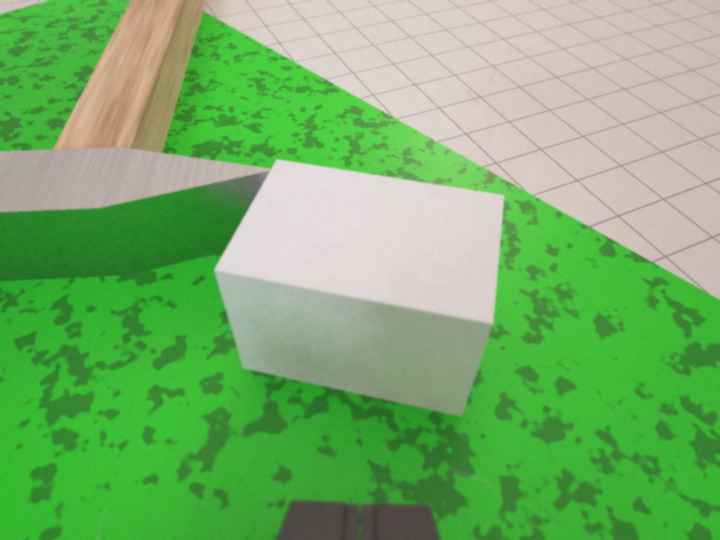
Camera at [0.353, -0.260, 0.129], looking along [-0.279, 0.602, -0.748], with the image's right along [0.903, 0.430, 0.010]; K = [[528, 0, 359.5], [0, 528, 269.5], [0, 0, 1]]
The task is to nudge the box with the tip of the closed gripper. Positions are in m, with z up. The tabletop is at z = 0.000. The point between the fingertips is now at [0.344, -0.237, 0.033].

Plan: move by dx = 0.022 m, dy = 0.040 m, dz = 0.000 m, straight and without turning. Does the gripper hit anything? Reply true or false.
false

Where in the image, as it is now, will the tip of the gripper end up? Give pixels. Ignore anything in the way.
[542, 394]

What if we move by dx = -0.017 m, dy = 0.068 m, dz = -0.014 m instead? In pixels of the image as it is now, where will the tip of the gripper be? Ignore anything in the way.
[411, 281]

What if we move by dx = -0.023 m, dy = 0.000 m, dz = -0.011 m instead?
[253, 500]

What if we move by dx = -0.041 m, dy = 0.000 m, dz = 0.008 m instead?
[149, 416]
